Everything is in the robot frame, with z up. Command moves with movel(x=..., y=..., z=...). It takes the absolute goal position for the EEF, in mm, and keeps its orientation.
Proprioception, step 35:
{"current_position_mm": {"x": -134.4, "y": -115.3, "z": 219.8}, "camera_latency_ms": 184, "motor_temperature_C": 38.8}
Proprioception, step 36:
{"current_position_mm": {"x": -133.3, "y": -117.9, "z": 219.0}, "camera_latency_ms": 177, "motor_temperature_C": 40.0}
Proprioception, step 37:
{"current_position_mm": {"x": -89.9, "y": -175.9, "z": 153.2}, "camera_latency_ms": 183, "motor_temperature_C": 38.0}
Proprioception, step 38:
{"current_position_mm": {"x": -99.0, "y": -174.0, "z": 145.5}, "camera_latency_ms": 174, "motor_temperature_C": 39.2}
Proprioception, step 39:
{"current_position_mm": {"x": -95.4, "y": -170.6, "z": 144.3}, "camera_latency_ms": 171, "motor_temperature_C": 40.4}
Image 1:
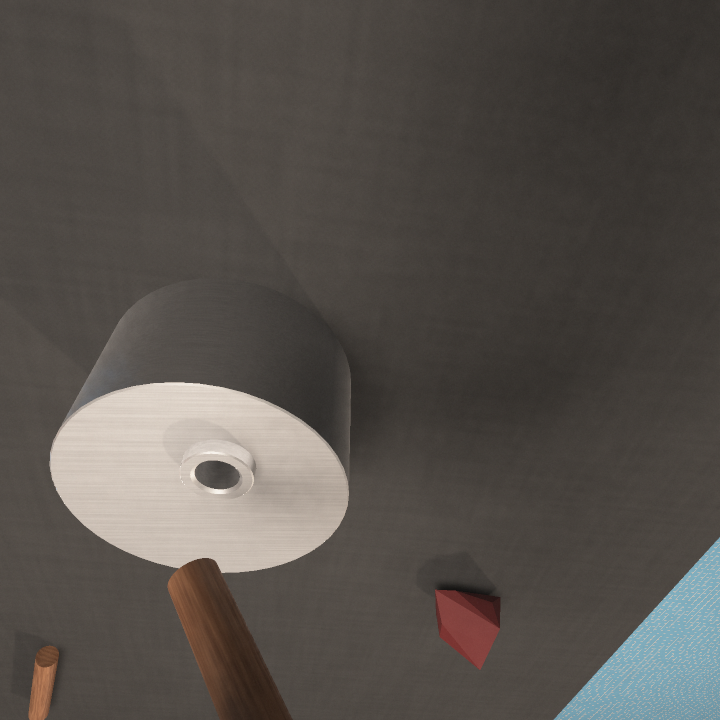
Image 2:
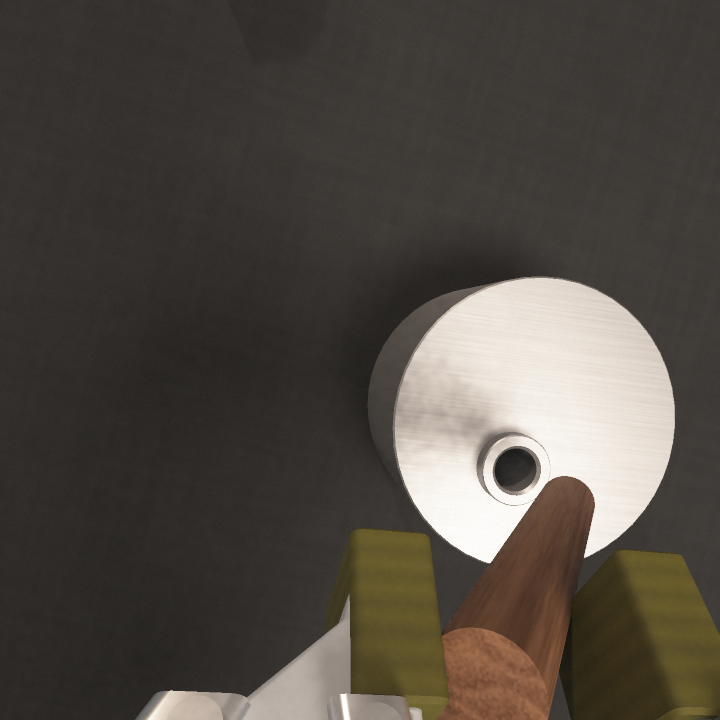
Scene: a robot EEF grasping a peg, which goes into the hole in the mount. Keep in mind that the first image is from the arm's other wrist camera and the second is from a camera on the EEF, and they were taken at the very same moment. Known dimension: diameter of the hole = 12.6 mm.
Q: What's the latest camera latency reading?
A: 171 ms

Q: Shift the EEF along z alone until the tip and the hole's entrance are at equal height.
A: movel(x=-95.4, y=-170.6, z=114.1)

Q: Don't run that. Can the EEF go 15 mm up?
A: movel(x=-95.4, y=-170.6, z=159.3)

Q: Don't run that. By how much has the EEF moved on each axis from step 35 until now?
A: {"x": 39.0, "y": -55.3, "z": -75.5}

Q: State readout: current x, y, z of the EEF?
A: {"x": -95.4, "y": -170.6, "z": 144.3}
